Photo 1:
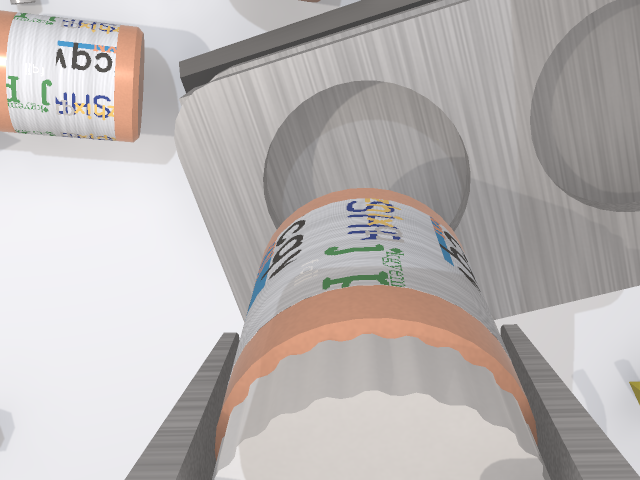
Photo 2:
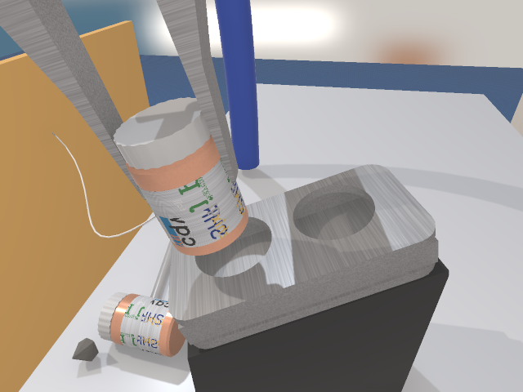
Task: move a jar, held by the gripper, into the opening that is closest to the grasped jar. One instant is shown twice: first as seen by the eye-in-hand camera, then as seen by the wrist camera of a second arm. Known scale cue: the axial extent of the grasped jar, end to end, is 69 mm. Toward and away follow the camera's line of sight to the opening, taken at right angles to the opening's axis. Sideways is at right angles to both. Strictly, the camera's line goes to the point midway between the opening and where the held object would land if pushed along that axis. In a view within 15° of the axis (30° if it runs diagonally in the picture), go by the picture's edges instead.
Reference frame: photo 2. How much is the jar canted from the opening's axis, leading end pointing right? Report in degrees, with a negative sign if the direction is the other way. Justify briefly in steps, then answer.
Leading end at x=211, y=227
50 mm back along its center line: x=175, y=154
If it were straight, that would be at x=174, y=154
The difference has a component of 1.4 px right
At about 2.08 px/mm, that's 1.4 / 2.08 = 0.7 mm
Its back end leans asin(0.7 / 50) = 1° that way, so its leading end points left
Final answer: -1
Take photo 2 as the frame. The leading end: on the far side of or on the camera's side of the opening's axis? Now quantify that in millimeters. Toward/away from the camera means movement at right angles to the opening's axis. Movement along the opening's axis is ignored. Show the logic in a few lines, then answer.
Photo 2: leading end at x=211, y=227, opening at x=232, y=244
Photo 1: leading end at x=363, y=283, opening at x=365, y=185
Let g be the gap along the axis, d the offset away from photo 2's camera, and s the offset to the right in photo 2
s ≈ -7.2 mm
In photo 2 it looks 14.3 mm out along the axis: 0.75 g + 0.66 d + 0.01 s = 14.3
In photo 1 it looks 21.5 mm out along the axis: 0.3 g - 0.86 d - 0.41 s = 21.5
Solving: g = 29.2 mm, d = -11.4 mm
Final answer: camera's side, 11.4 mm
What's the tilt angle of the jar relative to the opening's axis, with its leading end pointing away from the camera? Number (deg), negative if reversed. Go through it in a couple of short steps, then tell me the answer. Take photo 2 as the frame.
If it were straight, the jar would be seen about 53° from end-on
It's seen about 52° from end-on
Its back end leans 53 - 52 = 1° towards the camera, so its leading end points away from the camera
Final answer: 1
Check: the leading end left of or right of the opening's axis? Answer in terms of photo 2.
left
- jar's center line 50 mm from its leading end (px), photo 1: x=373, y=434
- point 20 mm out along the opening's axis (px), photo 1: x=367, y=212
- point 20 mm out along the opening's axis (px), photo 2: x=222, y=222
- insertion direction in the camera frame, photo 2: [0.28, 0.76, 0.58]
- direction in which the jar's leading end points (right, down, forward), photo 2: [0.26, 0.76, 0.60]
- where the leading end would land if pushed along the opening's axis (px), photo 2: x=228, y=260
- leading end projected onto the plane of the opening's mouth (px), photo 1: x=362, y=234
